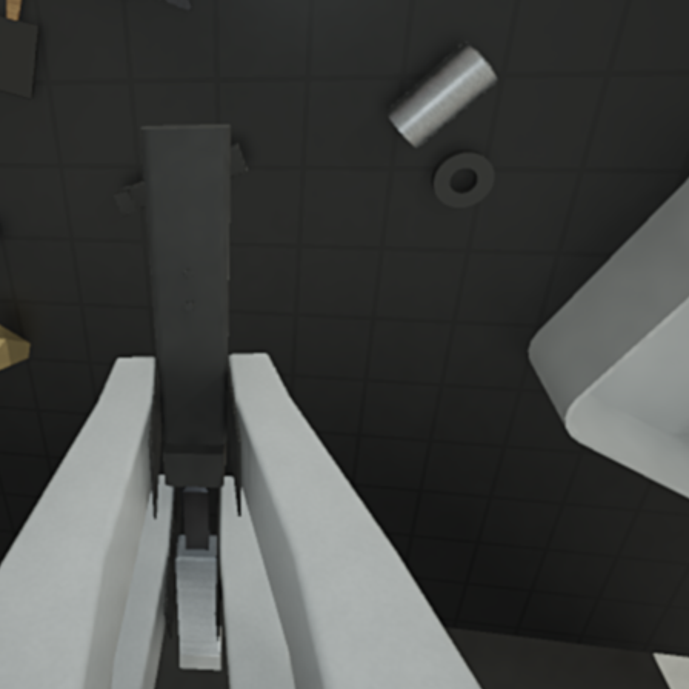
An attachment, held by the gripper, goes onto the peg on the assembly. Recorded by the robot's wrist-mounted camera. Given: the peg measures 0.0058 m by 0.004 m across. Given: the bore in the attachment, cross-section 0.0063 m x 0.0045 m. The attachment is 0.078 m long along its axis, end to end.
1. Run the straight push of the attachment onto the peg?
Yes. It's lined up and straight, so push it straight on.

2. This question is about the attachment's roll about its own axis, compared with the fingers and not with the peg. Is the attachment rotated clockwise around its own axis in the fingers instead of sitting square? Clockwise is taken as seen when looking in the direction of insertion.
yes

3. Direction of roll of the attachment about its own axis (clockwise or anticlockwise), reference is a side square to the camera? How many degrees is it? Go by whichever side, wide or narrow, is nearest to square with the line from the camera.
clockwise, 4.8 degrees
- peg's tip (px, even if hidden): (195, 483)
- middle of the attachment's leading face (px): (195, 471)
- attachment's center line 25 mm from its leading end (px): (193, 378)
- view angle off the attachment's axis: 52.4 degrees
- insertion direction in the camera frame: [0.03, 0.92, 0.39]
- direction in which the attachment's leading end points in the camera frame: [0.03, 0.92, 0.39]
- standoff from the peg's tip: 3.4 mm
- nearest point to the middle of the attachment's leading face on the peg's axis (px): (195, 471)
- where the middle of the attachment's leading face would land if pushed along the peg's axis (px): (196, 483)
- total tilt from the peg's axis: 0.1 degrees
